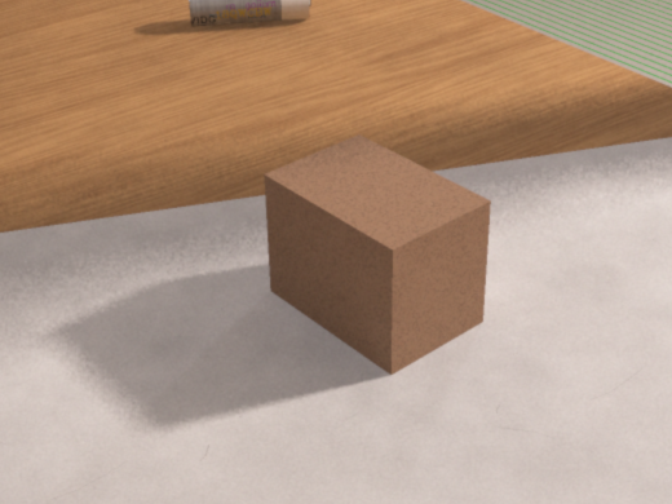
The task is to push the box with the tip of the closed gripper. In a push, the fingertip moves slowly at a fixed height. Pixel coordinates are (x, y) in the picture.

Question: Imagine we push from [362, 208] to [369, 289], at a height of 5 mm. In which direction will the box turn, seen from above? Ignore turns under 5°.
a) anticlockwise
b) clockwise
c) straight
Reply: a
